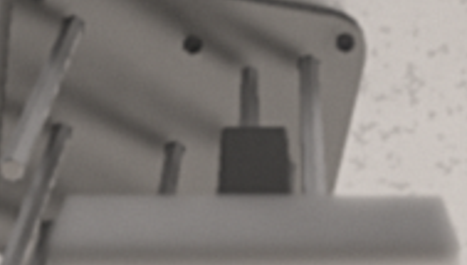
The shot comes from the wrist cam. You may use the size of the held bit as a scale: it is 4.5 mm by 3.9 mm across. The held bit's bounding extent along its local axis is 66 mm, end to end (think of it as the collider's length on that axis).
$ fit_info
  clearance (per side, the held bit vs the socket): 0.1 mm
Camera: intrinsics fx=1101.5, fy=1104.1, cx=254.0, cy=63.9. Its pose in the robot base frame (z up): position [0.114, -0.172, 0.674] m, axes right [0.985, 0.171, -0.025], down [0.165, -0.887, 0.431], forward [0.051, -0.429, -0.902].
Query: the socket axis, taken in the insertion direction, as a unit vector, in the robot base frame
[0.00, 0.00, -1.00]
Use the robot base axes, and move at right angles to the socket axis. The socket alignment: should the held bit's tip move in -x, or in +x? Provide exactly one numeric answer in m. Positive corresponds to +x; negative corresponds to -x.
-0.013
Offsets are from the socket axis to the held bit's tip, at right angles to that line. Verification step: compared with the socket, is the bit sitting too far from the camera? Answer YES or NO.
YES
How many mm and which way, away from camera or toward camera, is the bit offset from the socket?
4 mm away from the camera.
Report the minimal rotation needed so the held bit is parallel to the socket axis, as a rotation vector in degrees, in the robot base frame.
[7, 0, 0]
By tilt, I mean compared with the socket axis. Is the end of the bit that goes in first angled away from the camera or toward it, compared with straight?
away
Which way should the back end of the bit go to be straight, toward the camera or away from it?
Away from the camera, by 7°.
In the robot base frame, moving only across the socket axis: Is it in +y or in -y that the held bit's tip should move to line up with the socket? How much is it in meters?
+y, 0.003 m
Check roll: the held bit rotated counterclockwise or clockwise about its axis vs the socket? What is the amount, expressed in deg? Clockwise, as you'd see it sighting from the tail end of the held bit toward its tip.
Hard to tell from this view: probably between 17 degrees clockwise and 15 degrees counterclockwise. A closer look or another angle would help.
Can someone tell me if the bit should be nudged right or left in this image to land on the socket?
It should be nudged left.
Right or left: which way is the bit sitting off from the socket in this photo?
right
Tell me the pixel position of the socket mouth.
(191, 45)
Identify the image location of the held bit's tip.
(249, 74)
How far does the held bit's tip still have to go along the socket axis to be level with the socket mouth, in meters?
0.003 m
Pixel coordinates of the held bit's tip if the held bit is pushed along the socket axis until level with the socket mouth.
(250, 68)
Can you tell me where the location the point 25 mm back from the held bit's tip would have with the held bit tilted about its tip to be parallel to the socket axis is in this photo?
(245, 130)
